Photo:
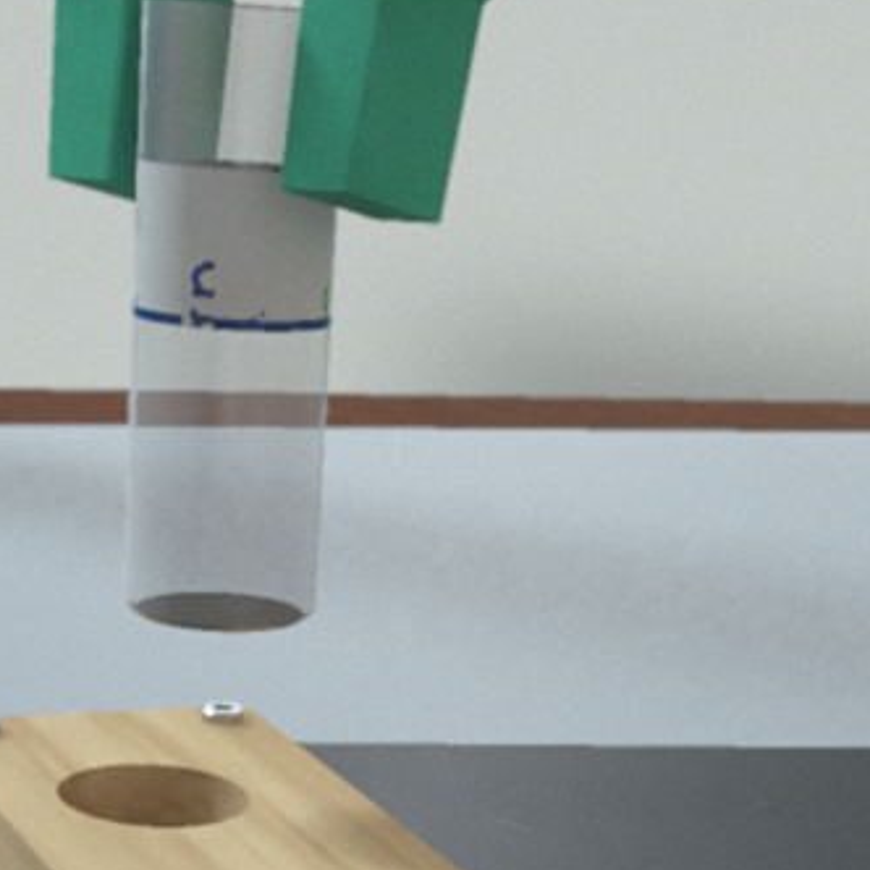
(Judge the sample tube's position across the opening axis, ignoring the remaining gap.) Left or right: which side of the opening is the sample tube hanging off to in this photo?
right
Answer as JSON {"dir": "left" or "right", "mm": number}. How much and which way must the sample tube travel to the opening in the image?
{"dir": "left", "mm": 5.8}
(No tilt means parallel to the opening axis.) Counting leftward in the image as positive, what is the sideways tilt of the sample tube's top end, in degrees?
2°
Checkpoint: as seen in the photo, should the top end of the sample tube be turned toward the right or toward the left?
right
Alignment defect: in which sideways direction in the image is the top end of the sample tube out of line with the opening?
Left
